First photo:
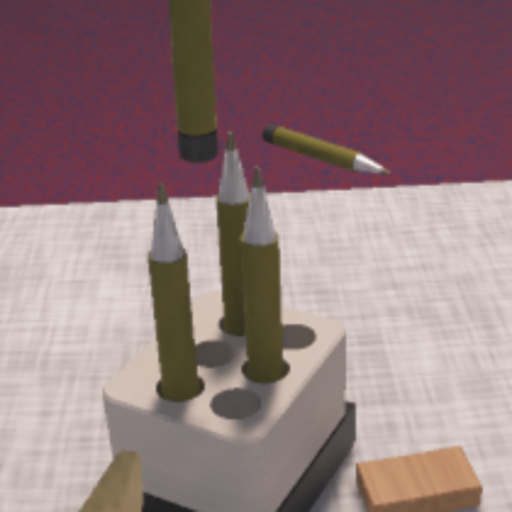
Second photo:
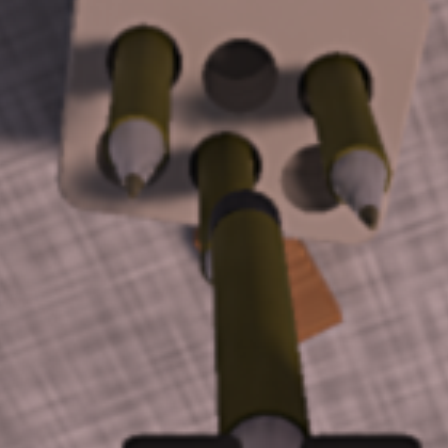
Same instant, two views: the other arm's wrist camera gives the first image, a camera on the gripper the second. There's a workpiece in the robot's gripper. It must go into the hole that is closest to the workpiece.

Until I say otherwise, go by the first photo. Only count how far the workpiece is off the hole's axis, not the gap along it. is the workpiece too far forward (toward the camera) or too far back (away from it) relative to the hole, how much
too far forward, 1.6 mm
